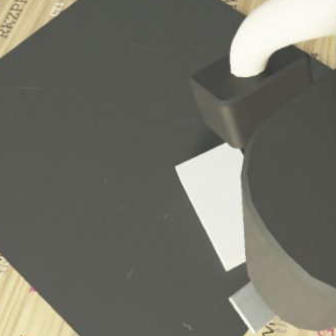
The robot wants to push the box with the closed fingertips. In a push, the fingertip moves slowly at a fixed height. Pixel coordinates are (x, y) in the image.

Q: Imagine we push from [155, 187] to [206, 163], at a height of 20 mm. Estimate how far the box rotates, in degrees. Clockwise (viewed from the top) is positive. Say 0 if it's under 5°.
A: 30
